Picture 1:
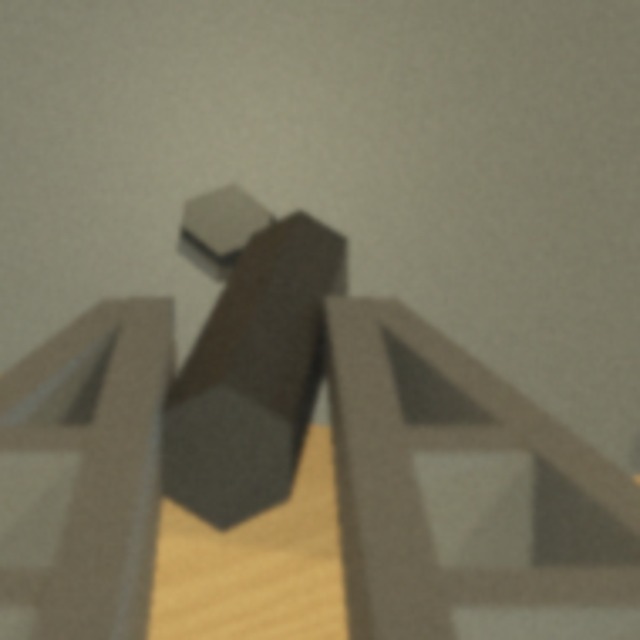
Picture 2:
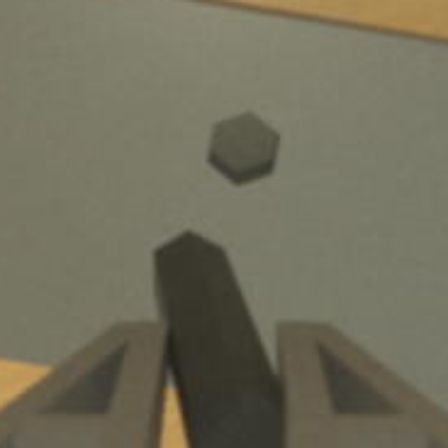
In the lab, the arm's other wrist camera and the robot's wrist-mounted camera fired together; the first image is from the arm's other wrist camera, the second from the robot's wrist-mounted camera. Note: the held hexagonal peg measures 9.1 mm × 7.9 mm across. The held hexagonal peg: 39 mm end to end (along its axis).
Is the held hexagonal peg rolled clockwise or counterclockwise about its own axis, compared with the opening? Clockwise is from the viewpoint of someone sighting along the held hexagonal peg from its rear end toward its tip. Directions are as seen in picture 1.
counterclockwise
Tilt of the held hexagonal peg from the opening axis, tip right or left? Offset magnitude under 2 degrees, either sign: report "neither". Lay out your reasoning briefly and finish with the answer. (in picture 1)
Tip at (299, 263)
30 mm back along its center line: (244, 402)
If it were straight, that would be at (311, 423)
The difference has a component of 66.3 px left
At about 16.03 px/mm, that's 66.3 / 16.03 = 4.1 mm
Its rear end leans asin(4.1 / 30) = 8° that way, so its tip points right
Answer: right
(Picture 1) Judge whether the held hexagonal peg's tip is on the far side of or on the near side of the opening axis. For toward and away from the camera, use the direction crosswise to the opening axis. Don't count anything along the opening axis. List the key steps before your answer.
Picture 1: tip at (299, 263), opening at (226, 233)
Picture 2: tip at (188, 268), opening at (243, 148)
Let g be the gap along the axis, d the offset away from picture 1's camera, and s the offset to the right in picture 1
s ≈ 6.5 mm
In picture 1 it looks 2.0 mm out along the axis: 0.31 g + 0.95 d - 0.06 s = 2.0
In picture 2 it looks 12.8 mm out along the axis: 0.21 g - 0.98 d - 0.06 s = 12.8
Solving: g = 29.6 mm, d = -7.1 mm
Answer: near side
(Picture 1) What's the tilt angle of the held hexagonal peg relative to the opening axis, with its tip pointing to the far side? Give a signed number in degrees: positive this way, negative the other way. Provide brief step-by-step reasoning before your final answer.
Tip at (299, 263)
30 mm back along its center line: (244, 402)
If it were straight, that would be at (311, 423)
The difference has a component of 18.9 px to the near side
At about 15.14 px/mm, that's 18.9 / 15.14 = 1.2 mm
Its rear end leans asin(1.2 / 30) = 2° that way, so its tip points to the far side
Answer: 2
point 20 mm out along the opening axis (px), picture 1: (221, 306)
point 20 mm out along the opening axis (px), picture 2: (246, 185)
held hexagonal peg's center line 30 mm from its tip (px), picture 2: (225, 389)
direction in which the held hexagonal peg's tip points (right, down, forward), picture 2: [-0.14, -0.20, 0.97]
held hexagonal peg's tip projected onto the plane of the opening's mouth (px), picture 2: (195, 201)
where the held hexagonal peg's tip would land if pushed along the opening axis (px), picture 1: (292, 163)
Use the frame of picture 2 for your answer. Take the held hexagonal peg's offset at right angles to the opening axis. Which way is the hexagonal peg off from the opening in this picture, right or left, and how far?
Left, 6.5 mm
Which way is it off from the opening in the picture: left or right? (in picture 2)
Left
